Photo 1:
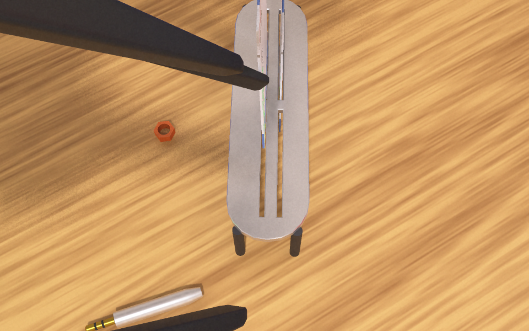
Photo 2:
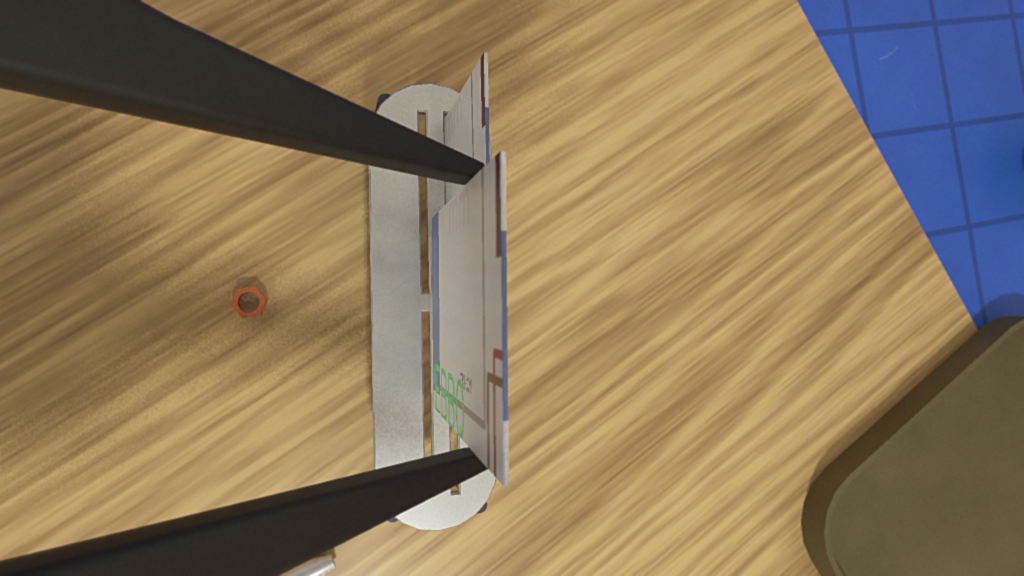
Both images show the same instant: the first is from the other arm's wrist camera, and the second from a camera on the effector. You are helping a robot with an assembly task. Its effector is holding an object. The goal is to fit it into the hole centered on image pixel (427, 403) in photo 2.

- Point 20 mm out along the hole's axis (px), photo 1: (262, 140)

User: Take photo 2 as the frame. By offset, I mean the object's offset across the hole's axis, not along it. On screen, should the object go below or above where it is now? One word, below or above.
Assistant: below

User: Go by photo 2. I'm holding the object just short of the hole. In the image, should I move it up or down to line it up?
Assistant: down
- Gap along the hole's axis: 1.16 cm
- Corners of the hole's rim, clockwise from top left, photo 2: (422, 312), (429, 311), (433, 494), (425, 495)
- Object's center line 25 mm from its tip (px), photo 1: (264, 66)
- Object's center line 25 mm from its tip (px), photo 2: (447, 313)

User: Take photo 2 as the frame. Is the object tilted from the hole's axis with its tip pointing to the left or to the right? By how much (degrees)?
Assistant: 1° right
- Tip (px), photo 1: (265, 96)
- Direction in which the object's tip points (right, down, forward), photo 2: [-0.24, 0.02, 0.97]
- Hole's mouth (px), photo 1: (263, 160)

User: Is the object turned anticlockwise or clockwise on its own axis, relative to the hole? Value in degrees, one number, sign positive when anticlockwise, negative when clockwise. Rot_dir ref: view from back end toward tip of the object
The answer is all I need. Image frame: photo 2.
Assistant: -1
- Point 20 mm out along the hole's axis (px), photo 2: (438, 412)
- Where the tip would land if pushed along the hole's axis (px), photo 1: (265, 109)
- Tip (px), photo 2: (434, 312)
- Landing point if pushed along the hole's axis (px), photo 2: (428, 312)
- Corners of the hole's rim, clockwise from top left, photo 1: (261, 109), (266, 109), (264, 216), (259, 215)
